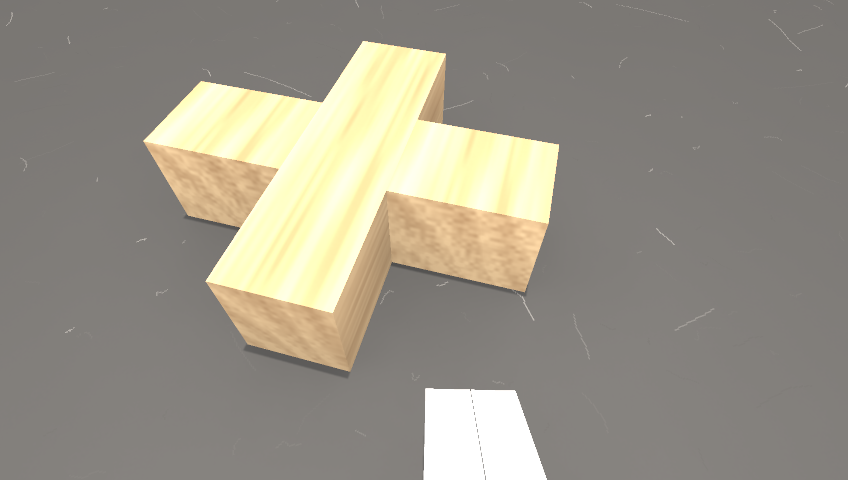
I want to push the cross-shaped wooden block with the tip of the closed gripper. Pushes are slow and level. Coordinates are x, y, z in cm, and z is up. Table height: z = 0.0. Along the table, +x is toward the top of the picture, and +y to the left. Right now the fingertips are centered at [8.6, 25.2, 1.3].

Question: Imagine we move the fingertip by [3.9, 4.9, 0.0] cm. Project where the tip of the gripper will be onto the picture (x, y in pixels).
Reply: [277, 269]

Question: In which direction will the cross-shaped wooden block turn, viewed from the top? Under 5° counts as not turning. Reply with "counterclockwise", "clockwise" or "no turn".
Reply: clockwise
